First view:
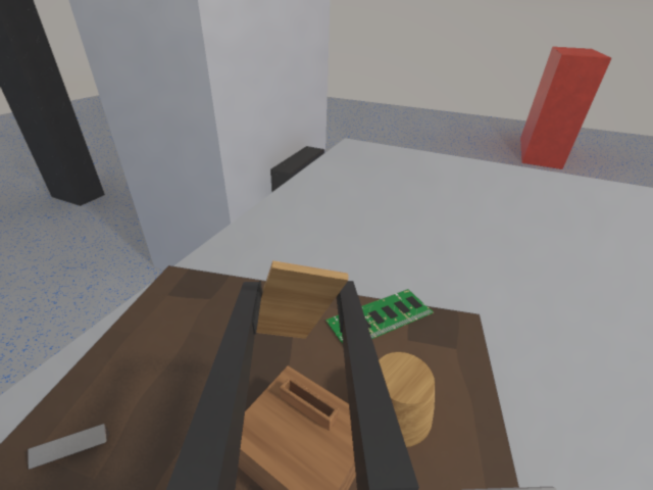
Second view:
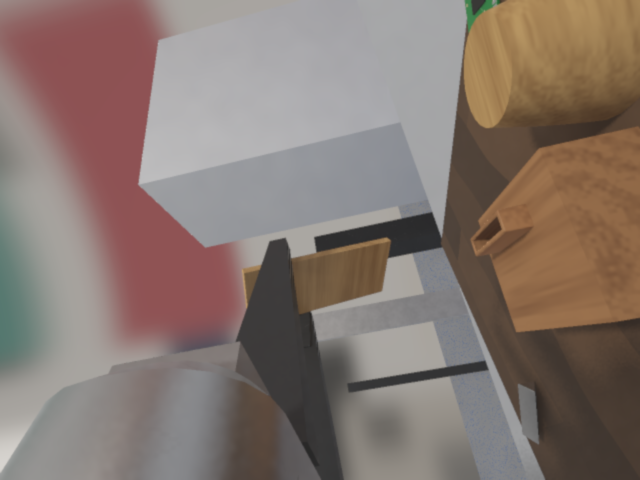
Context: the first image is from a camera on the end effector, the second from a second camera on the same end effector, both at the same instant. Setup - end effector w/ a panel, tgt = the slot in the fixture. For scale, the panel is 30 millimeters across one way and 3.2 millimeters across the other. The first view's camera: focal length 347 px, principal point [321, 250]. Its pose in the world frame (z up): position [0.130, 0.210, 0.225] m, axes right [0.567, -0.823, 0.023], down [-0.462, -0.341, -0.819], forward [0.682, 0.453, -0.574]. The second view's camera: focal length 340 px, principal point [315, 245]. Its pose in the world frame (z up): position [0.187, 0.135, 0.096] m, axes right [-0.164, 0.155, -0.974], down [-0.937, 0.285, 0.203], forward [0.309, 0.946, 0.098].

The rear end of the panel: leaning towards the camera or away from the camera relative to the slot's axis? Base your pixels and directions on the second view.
towards
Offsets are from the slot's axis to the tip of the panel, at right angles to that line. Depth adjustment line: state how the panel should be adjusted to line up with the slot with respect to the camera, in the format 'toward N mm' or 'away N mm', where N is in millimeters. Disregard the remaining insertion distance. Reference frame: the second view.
toward 20 mm
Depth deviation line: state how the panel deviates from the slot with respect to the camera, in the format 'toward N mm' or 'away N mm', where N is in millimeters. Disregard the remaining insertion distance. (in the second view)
away 20 mm
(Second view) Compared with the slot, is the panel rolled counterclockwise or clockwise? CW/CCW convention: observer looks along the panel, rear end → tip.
counterclockwise
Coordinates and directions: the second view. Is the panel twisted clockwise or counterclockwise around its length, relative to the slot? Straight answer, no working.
counterclockwise
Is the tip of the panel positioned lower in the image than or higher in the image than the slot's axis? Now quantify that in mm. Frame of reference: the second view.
lower, 4 mm
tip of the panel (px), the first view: [278, 332]
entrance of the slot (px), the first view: [308, 397]
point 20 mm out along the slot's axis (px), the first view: [308, 376]
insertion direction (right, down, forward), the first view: [-0.02, 0.82, 0.57]
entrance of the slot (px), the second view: [485, 235]
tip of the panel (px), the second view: [384, 265]
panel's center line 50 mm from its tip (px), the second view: [286, 289]
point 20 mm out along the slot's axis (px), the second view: [436, 245]
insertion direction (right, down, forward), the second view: [0.97, -0.20, -0.10]
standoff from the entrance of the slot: 41 mm
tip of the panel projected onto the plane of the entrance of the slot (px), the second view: [471, 248]
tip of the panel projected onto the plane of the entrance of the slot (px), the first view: [281, 379]
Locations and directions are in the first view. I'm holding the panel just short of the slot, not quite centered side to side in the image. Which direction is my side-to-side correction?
Rightward.
